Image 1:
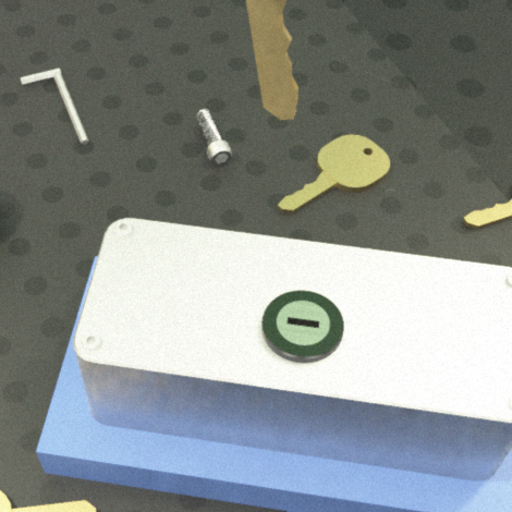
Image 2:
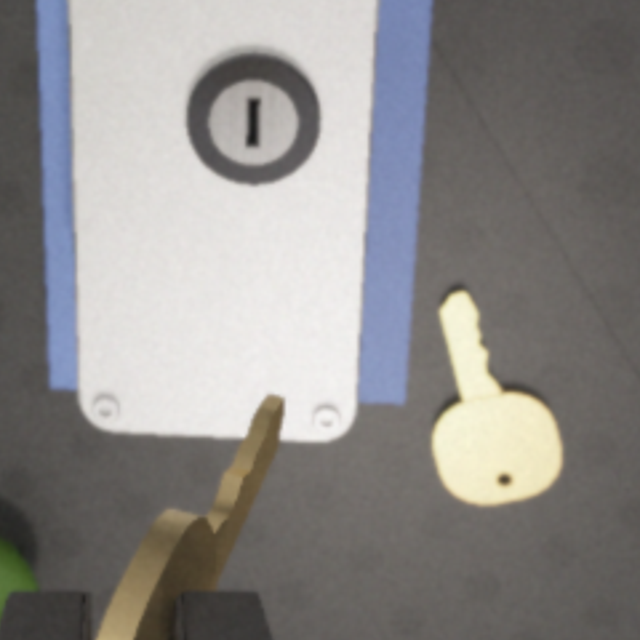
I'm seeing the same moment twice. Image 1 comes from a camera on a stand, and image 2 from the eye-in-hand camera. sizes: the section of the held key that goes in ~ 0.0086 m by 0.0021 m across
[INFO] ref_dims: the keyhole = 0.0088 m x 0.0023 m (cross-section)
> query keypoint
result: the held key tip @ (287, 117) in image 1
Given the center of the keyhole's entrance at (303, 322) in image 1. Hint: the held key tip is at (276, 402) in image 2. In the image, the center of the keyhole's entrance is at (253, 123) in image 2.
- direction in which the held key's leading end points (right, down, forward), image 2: [0.38, -0.54, 0.75]
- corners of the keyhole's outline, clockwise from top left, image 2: (246, 97), (260, 97), (259, 148), (245, 147)
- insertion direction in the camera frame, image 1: [0.00, 0.55, 0.84]
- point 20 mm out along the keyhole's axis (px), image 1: (310, 279)
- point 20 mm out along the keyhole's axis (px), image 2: (249, 161)
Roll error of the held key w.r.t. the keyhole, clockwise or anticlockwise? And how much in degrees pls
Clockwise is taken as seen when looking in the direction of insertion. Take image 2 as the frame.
0°
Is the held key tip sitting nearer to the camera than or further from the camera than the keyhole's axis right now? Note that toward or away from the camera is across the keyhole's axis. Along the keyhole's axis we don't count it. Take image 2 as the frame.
further
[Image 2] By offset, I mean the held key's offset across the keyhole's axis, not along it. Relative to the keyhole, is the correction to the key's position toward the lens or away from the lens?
Toward the lens
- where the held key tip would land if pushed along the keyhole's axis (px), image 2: (284, 176)
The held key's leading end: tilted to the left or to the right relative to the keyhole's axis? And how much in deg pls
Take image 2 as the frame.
right, 16°
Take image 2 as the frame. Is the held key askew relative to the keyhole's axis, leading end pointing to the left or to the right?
right
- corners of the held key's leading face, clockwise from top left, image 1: (282, 115), (295, 114), (293, 118), (280, 120)
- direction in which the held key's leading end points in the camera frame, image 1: [0.18, 0.77, 0.61]
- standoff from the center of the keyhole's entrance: 0.079 m
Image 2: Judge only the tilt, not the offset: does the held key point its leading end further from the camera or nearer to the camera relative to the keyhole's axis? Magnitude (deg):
nearer, 15°
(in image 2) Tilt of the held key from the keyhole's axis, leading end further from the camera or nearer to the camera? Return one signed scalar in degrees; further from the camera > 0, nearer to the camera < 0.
-15
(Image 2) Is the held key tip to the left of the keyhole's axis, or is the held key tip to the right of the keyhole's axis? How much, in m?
right, 0.006 m
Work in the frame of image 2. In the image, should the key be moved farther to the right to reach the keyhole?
No
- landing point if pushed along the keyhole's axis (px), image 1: (267, 334)
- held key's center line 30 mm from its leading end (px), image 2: (186, 593)
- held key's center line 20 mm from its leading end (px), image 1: (273, 15)
